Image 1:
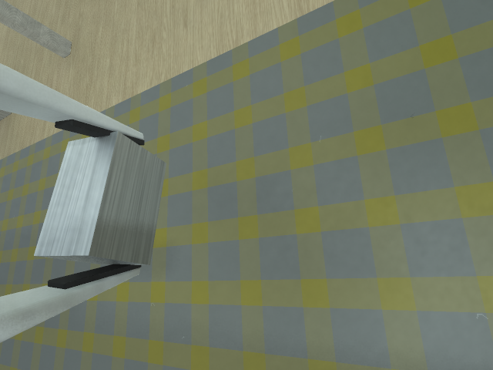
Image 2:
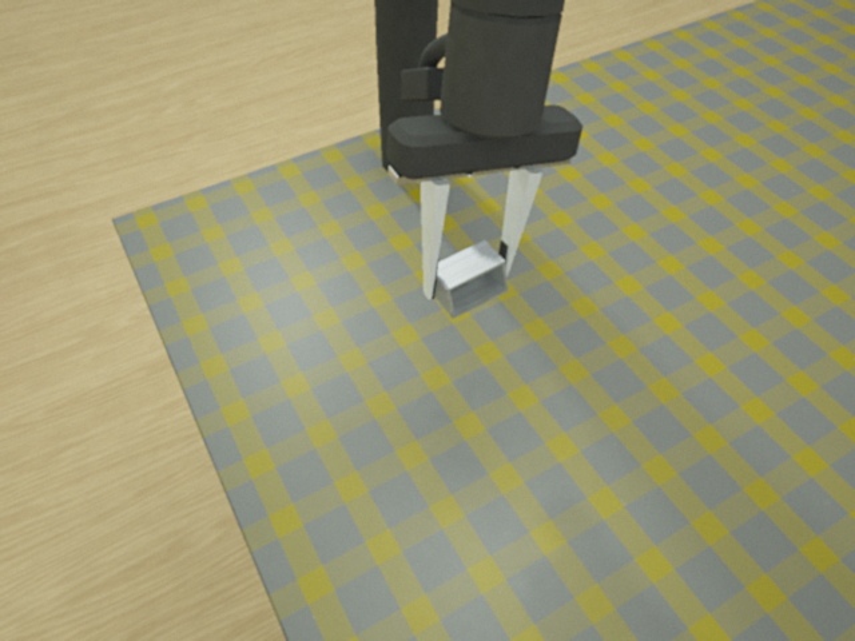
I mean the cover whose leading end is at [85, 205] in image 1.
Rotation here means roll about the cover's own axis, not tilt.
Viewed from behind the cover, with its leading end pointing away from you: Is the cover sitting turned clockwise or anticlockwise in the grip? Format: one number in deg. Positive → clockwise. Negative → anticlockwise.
17

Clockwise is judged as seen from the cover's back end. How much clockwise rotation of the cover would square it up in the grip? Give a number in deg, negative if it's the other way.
-17

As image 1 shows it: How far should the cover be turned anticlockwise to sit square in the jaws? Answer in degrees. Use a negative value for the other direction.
17
